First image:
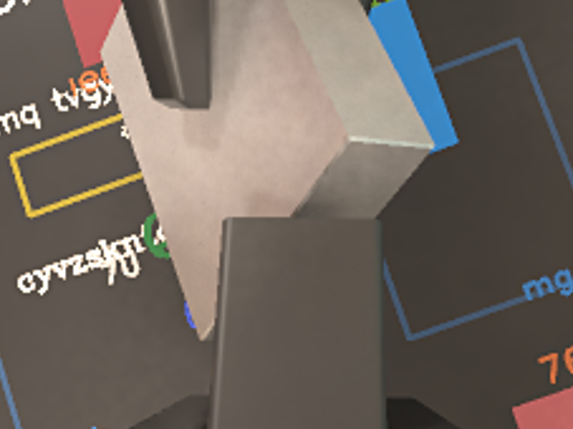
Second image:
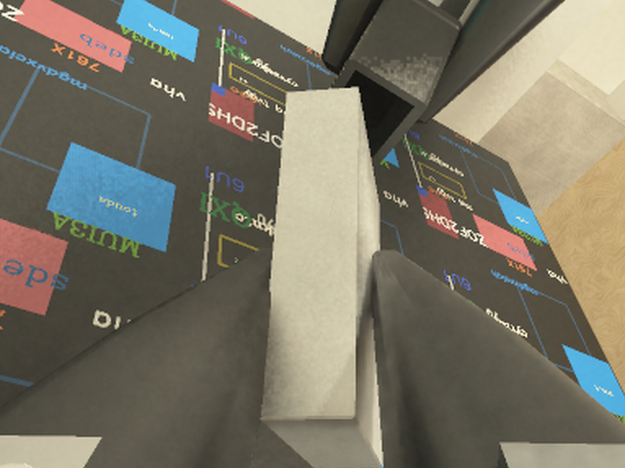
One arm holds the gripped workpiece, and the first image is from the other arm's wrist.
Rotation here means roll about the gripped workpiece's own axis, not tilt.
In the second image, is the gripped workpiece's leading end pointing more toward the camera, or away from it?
Away

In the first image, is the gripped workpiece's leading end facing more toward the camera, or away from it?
Toward

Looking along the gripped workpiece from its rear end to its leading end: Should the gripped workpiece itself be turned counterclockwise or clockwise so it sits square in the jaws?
Clockwise
